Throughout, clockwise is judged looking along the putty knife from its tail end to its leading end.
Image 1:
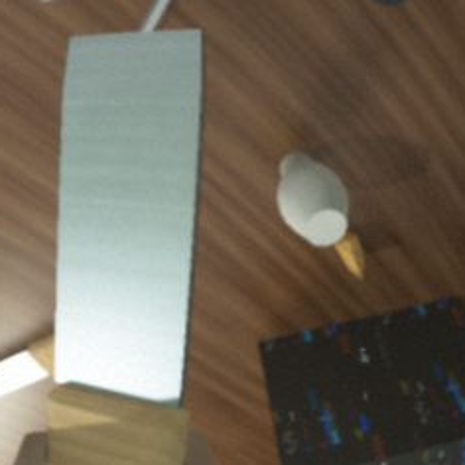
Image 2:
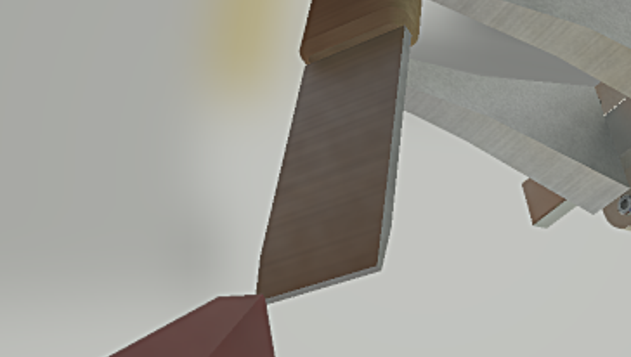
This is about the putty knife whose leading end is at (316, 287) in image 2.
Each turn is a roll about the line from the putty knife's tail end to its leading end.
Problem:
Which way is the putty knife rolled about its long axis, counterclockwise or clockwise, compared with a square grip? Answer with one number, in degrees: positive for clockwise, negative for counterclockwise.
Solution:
-27
